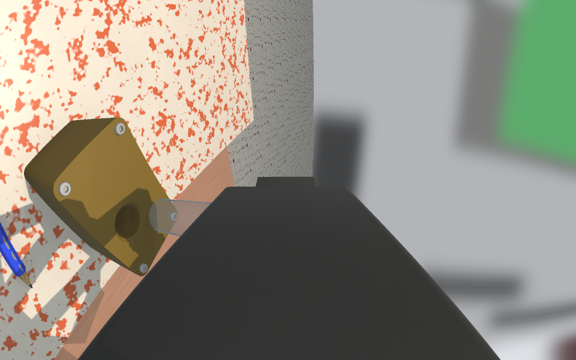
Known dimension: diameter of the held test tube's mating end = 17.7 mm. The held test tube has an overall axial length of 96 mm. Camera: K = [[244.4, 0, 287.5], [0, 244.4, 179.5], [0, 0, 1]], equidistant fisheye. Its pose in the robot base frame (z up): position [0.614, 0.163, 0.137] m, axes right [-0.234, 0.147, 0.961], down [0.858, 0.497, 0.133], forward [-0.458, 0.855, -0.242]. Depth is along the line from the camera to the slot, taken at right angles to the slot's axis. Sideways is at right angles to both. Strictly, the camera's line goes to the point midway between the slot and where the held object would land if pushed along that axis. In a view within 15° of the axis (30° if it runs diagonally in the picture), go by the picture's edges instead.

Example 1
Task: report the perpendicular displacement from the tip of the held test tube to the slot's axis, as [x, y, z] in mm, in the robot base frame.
[10.5, -6.5, 0.0]
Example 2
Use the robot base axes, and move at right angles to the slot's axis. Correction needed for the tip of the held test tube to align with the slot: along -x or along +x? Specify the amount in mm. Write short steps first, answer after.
Move toward the bottom of the picture ≈ 9.3 mm, along [0.99, 0.17, 0.00]
Move to the far side ≈ -8.2 mm, along [-0.17, 0.99, 0.00]
x: 9.3 × 0.99 + -8.2 × -0.17 = 10.6 mm
Answer: +x, 10.6 mm
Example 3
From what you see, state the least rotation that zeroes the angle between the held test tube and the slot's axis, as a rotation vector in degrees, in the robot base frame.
[-11, 2, 0]
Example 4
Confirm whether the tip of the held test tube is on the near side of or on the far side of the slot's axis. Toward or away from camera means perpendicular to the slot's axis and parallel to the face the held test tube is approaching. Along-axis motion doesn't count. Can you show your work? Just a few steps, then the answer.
Tip at (161, 215), slot at (130, 222)
Gap along the axis ≈ 13.6 mm
Pushed straight in, it lands at (144, 210)
Its miss has a component of 10.5 px to the far side
Scale that way ≈ 1.28 px/mm
Offset = 10.5 / 1.28 = 8.2 mm
Answer: Far side
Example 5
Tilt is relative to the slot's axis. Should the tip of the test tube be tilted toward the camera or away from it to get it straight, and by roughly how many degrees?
Toward the camera, 11°
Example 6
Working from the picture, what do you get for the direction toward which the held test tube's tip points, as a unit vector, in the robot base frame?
[0.04, 0.19, -0.98]
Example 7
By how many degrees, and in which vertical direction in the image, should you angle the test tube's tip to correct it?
4° up
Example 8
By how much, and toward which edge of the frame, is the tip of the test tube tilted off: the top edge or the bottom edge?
4° toward the bottom edge
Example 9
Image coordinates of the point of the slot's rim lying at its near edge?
(117, 218)
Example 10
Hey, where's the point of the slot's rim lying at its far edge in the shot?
(141, 226)
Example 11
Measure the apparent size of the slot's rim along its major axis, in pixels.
34 px
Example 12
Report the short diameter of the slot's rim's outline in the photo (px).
24 px
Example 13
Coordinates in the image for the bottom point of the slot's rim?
(125, 239)
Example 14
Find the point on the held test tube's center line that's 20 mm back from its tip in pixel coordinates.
(186, 219)
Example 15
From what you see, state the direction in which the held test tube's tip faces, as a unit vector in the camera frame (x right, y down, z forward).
[-0.92, 0.00, 0.39]
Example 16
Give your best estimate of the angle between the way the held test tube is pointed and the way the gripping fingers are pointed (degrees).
70°
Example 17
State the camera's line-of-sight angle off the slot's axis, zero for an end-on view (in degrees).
42°
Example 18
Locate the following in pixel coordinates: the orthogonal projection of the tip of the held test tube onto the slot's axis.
(146, 229)
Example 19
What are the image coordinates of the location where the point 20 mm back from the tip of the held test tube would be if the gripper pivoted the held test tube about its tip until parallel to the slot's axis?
(190, 223)
